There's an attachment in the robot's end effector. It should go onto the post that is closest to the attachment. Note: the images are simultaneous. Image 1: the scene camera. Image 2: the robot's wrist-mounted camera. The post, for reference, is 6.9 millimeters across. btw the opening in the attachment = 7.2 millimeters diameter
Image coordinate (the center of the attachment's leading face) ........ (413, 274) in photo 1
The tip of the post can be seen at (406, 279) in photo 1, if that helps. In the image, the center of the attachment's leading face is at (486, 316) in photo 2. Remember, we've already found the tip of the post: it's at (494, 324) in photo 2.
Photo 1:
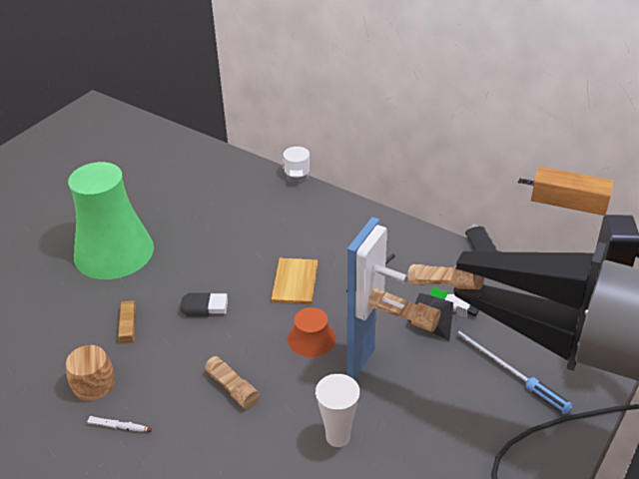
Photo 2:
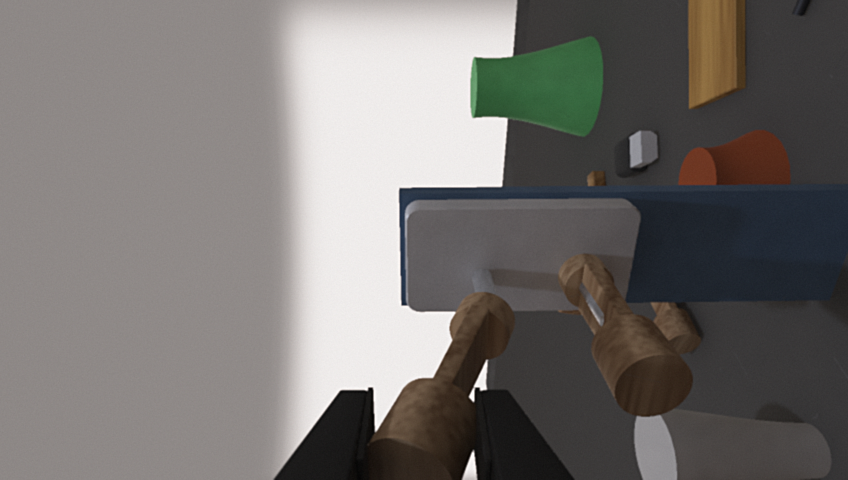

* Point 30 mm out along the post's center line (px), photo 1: (440, 291)
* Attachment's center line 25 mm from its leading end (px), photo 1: (439, 275)
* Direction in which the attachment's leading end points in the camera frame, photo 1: [-0.79, 0.00, 0.61]
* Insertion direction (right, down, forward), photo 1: [-0.87, -0.31, 0.38]
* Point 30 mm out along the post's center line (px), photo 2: (512, 392)
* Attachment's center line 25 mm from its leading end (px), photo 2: (460, 368)
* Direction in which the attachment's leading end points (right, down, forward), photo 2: [0.36, -0.40, 0.85]
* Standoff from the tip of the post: 3.3 mm
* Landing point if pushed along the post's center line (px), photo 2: (485, 310)
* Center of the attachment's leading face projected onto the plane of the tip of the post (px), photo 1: (409, 273)

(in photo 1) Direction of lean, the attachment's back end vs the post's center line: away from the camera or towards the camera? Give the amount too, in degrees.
17° towards

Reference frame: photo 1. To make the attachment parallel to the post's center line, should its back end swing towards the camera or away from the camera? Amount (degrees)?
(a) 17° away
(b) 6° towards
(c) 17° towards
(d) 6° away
a

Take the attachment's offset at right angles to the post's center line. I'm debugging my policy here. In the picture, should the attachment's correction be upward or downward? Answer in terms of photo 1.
Downward

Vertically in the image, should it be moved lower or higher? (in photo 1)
Lower

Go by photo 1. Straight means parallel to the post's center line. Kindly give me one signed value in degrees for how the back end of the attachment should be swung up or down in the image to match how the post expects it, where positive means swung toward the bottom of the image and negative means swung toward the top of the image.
+15°

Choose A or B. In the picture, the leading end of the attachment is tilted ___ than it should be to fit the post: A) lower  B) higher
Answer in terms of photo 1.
A
